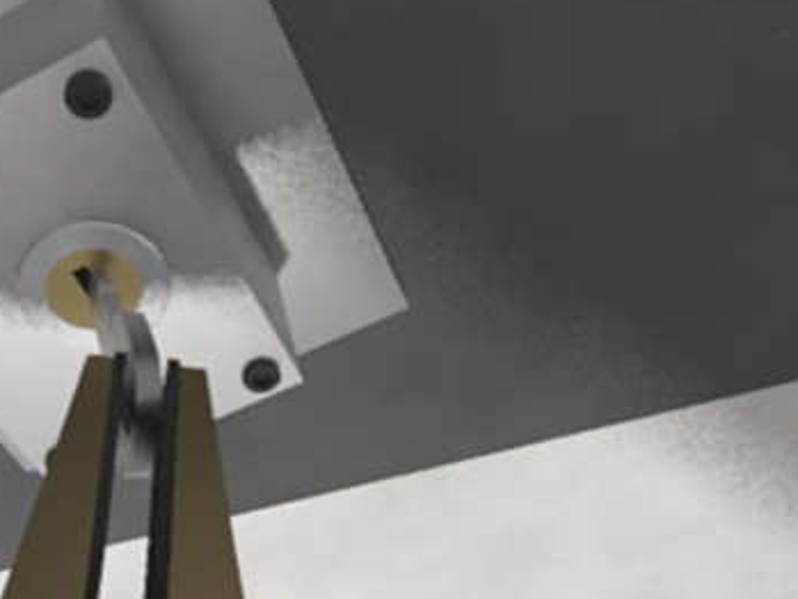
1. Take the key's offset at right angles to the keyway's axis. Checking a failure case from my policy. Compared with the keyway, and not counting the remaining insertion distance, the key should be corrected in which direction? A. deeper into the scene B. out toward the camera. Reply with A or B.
A

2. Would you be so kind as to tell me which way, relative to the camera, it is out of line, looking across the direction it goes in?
Toward the camera

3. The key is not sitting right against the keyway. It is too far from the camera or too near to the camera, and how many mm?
Too near to the camera, by 2.3 mm.

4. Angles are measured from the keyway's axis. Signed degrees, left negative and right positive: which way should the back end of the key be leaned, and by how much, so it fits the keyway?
-8°

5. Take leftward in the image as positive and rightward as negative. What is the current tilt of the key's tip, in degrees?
8°

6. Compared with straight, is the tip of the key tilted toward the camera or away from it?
The tip is tilted 4° away from the camera.

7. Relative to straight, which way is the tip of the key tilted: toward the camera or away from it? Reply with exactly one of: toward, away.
away

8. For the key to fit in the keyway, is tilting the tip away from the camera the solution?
No

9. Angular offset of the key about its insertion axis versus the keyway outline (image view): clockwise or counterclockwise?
clockwise

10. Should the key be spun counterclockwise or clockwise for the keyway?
Counterclockwise
